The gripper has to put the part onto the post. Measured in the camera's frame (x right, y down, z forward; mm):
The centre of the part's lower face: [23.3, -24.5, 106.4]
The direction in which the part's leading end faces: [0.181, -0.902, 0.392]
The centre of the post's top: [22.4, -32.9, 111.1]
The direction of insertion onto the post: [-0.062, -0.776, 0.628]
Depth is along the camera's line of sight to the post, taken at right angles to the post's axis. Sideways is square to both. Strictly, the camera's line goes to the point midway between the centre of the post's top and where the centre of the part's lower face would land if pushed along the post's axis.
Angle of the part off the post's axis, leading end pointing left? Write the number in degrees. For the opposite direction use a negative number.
-19
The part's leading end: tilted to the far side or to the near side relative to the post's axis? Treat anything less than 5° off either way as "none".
Near side
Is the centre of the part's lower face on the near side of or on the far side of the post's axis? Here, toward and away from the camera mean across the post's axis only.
Far side
